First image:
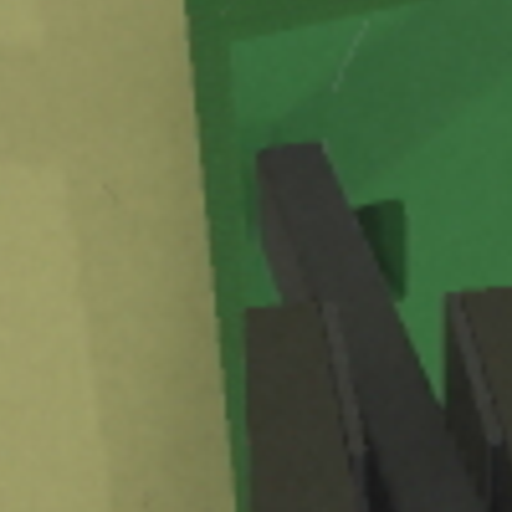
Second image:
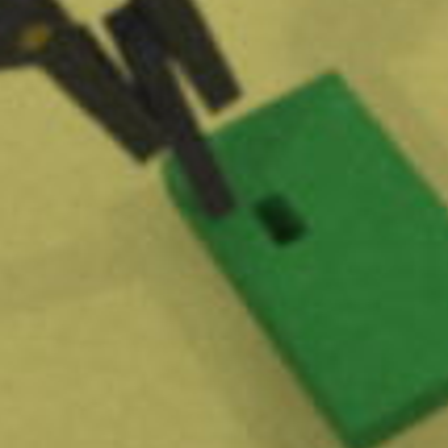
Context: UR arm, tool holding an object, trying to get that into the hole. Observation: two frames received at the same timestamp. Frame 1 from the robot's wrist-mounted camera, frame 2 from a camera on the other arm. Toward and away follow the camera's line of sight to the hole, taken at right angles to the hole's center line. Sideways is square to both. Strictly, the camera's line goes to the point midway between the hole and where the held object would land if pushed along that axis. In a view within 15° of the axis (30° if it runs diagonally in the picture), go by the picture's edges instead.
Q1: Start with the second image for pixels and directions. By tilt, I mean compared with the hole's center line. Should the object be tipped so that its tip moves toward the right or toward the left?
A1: Its tip should move toward the left.
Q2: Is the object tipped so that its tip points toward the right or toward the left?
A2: Its tip points toward the right.
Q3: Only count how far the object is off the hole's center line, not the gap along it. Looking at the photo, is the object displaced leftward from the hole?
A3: Yes
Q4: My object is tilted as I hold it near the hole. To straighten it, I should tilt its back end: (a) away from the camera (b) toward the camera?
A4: a
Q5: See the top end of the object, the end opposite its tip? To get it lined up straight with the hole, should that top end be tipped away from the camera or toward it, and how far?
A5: Away from the camera, 3.6 degrees.
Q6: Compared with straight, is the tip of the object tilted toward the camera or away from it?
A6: The tip is tilted 3.6° away from the camera.
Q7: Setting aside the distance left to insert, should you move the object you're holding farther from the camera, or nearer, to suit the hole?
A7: Nearer
